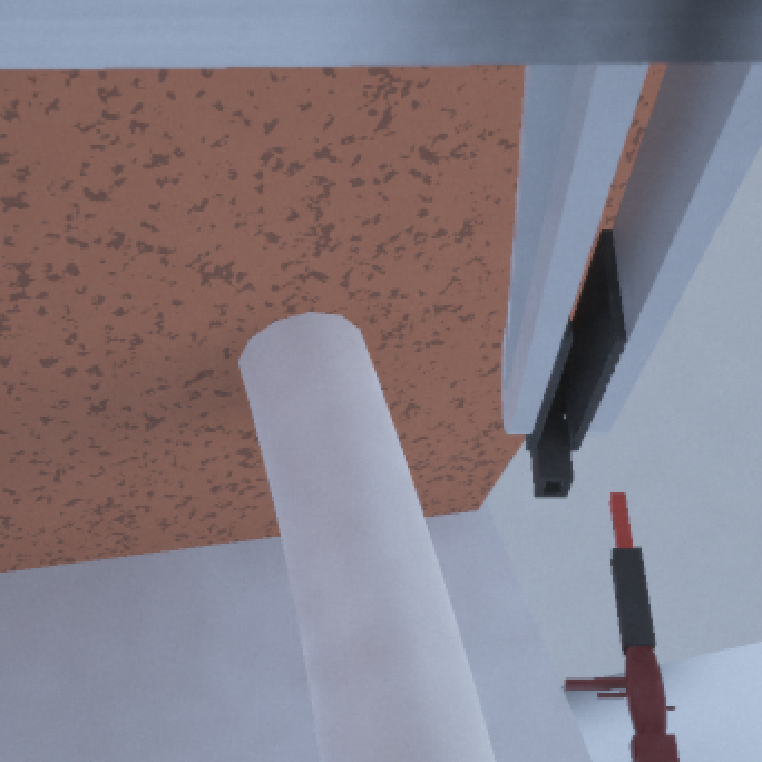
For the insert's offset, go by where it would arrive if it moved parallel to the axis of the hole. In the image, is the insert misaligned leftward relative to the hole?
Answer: No

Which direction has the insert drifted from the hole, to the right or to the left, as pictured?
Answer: It has drifted to the right.
